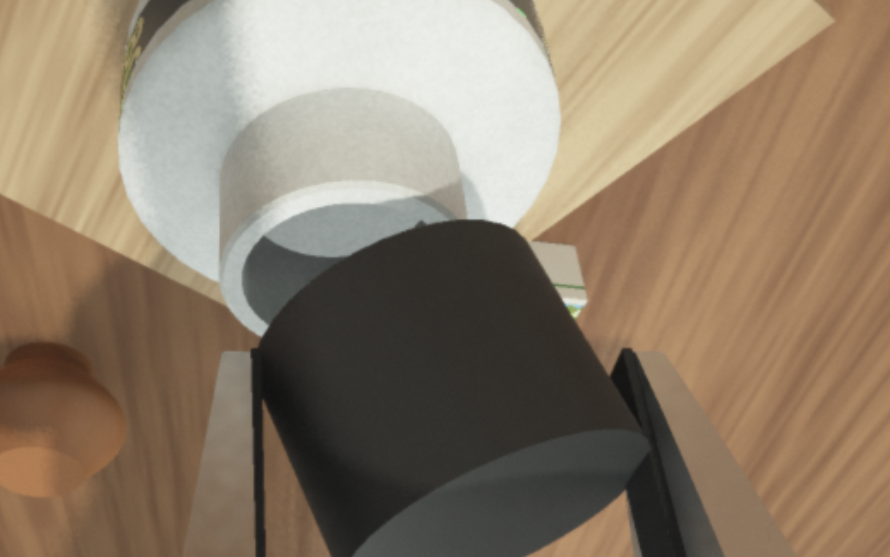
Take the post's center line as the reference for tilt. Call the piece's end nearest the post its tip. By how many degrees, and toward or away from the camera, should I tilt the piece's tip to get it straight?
9 degrees, away from the camera.
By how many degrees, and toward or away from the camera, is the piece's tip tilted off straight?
9 degrees, toward the camera.
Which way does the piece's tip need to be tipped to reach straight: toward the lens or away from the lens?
Away from the lens, by 9°.
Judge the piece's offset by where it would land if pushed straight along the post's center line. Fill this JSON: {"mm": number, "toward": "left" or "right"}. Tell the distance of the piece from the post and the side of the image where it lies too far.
{"mm": 4.8, "toward": "right"}
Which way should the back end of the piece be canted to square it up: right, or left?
It should be canted left.
